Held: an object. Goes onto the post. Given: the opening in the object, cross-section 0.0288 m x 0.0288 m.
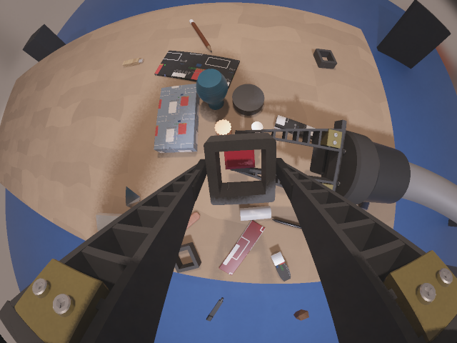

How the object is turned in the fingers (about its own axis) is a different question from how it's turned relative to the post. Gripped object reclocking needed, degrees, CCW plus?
-2°
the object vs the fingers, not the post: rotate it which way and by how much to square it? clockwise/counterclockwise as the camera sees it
clockwise, 2°
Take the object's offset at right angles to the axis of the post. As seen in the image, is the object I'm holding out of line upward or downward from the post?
downward
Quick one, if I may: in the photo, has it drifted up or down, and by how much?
Down, 5 mm
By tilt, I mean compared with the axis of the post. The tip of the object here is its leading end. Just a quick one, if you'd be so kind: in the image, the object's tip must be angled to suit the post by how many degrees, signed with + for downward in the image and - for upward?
+12°
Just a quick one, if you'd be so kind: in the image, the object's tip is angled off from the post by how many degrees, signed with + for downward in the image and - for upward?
-12°
